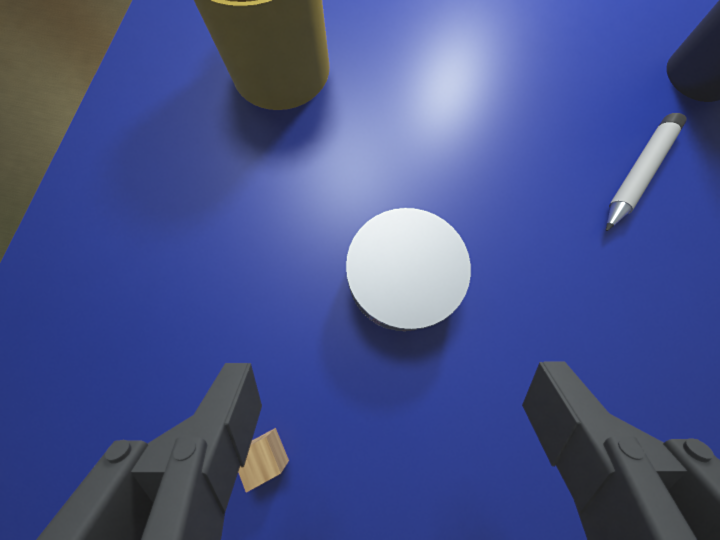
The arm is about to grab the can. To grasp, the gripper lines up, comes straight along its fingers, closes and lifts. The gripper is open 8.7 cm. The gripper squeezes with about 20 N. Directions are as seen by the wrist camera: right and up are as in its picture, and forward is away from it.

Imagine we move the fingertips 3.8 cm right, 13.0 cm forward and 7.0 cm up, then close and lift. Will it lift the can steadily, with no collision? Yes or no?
No
